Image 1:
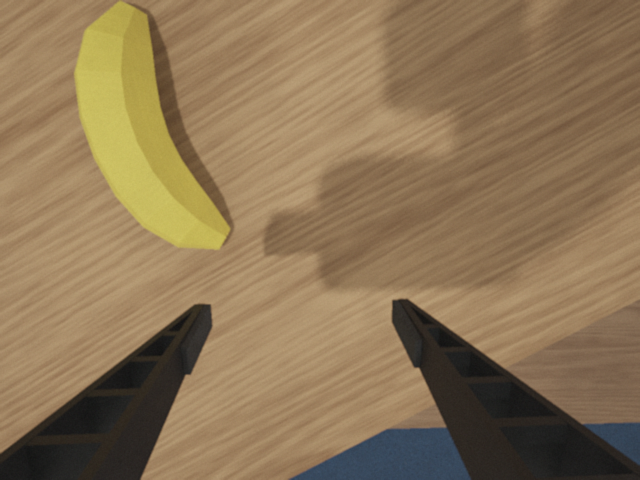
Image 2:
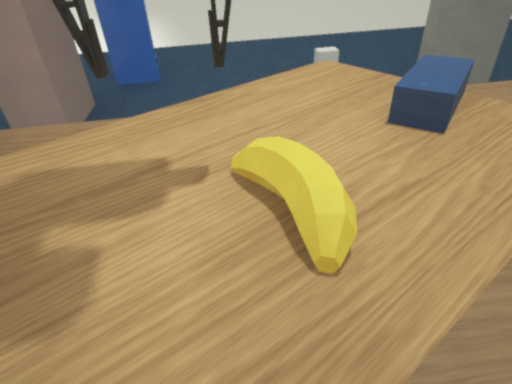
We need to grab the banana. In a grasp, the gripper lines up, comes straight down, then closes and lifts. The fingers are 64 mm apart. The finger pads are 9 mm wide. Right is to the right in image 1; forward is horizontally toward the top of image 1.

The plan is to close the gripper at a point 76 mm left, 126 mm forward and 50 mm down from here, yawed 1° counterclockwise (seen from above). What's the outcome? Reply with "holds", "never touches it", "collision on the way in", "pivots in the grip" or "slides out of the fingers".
never touches it
